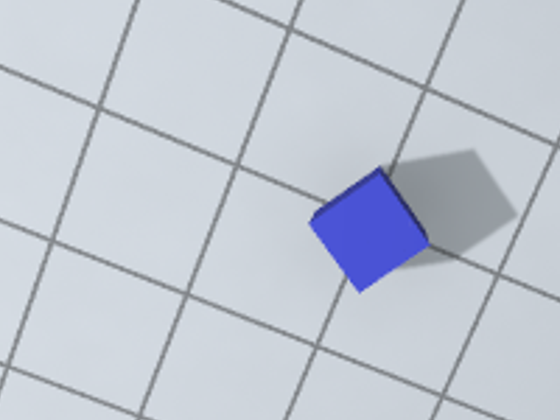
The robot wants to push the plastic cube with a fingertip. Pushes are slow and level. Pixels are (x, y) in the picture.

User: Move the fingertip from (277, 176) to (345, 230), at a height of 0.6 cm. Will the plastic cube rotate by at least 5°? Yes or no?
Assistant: Yes

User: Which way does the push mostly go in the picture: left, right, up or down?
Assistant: right
